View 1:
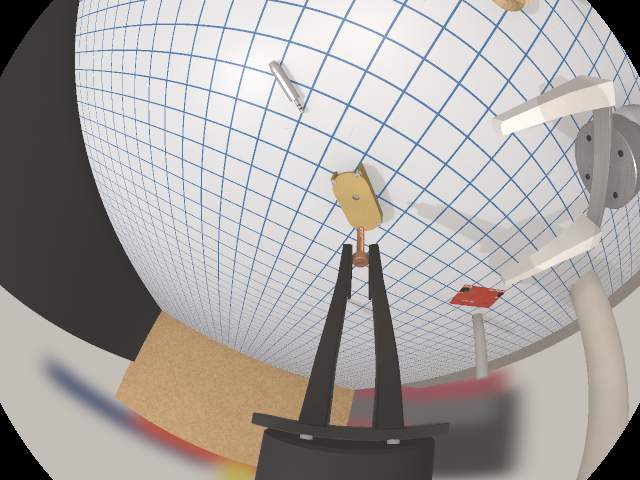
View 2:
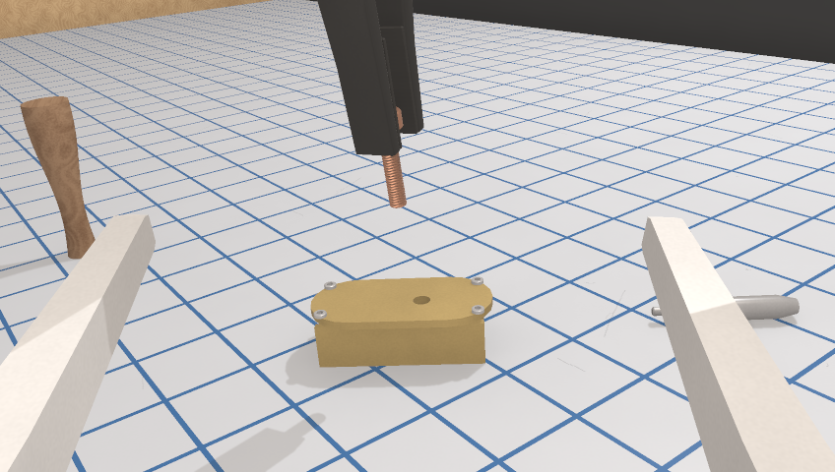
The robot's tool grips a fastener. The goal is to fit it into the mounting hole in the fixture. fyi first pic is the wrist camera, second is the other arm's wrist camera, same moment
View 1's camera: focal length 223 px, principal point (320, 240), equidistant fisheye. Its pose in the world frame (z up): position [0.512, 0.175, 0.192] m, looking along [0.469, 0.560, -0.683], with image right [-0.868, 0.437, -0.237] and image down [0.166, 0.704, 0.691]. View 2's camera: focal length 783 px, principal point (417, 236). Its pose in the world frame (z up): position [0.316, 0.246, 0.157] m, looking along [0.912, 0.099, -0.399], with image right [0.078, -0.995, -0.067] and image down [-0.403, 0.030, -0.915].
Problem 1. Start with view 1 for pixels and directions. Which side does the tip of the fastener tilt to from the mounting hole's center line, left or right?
Left

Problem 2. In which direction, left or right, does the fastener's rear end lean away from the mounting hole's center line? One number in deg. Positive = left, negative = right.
-6.4

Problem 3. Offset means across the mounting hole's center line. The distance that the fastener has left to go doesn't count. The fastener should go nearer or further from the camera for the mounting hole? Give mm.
Nearer, 0.8 mm.

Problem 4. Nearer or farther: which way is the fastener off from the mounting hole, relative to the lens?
Farther
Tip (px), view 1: (360, 228)
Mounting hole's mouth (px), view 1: (356, 197)
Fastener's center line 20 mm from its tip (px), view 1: (360, 247)
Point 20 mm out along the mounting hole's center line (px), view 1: (353, 210)
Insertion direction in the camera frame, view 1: [0.24, -0.69, 0.68]
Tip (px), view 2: (398, 204)
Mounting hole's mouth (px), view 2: (421, 300)
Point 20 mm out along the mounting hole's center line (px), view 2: (418, 251)
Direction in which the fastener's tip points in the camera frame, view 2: [0.13, 0.87, 0.48]
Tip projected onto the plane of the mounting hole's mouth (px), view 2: (407, 309)
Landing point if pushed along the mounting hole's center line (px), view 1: (365, 199)

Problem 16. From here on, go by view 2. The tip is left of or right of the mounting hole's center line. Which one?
Left

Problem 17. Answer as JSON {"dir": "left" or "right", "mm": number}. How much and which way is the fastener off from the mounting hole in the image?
{"dir": "left", "mm": 5.6}
